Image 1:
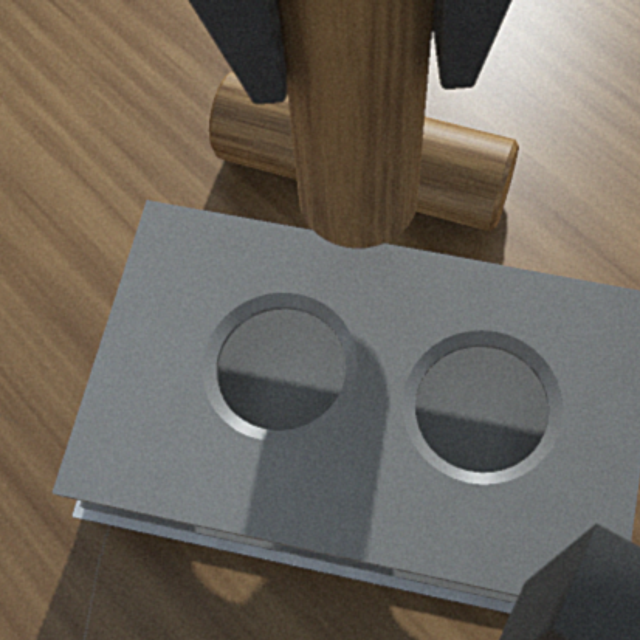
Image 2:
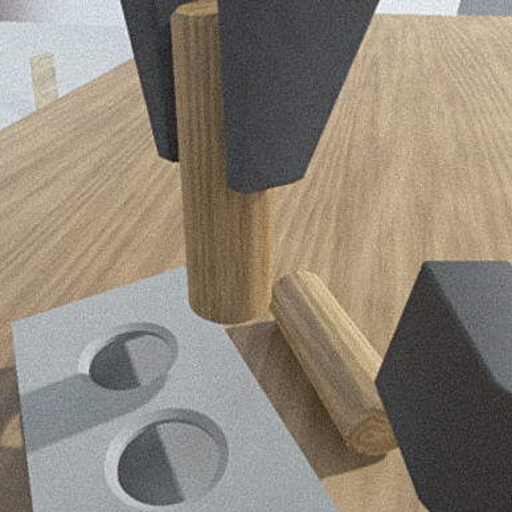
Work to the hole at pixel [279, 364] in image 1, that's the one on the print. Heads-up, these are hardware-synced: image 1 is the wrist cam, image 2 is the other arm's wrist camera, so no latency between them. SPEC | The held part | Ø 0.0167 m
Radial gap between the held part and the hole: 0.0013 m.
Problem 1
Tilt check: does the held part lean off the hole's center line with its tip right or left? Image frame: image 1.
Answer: Left

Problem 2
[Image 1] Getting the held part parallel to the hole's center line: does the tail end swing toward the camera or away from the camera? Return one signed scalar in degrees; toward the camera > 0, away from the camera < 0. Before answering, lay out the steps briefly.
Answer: Tip at [358, 201]
30 mm back along its center line: [356, 48]
If it were straight, that would be at [345, 71]
The difference has a component of 21.6 px away from the camera
At about 7.61 px/mm, that's 21.6 / 7.61 = 2.8 mm
Its tail end leans asin(2.8 / 30) = 5° that way, so its tip points toward the camera
Answer: 5

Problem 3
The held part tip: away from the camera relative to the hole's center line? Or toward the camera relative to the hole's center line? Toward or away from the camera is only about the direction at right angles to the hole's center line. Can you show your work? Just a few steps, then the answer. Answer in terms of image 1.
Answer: Image 1: tip at [358, 201], hole at [279, 364]
Image 2: tip at [229, 302], hole at [127, 355]
Let g be the gap along the axis, d the offset away from image 1's camera, and s the offset to the right in image 1
s ≈ 16.3 mm
In image 1 it looks 17.3 mm out along the axis: 0.34 g + 0.93 d - 0.17 s = 17.3
In image 2 it looks 4.2 mm out along the axis: 0.76 g + 0.29 d - 0.57 s = 4.2
Solving: g = 11.1 mm, d = 17.5 mm
Answer: Away
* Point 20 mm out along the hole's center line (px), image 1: [259, 315]
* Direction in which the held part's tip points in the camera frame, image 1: [0.00, 0.40, 0.91]
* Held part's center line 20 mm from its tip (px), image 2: [228, 214]
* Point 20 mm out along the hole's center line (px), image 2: [105, 283]
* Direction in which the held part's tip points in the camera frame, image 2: [0.09, 0.79, 0.60]
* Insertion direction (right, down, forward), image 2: [0.20, 0.77, 0.60]
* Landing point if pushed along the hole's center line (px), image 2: [235, 341]
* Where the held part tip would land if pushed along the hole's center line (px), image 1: [361, 235]

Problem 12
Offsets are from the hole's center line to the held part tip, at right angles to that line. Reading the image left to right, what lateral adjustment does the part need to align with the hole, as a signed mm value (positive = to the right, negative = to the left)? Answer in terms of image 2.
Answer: -23.7 mm
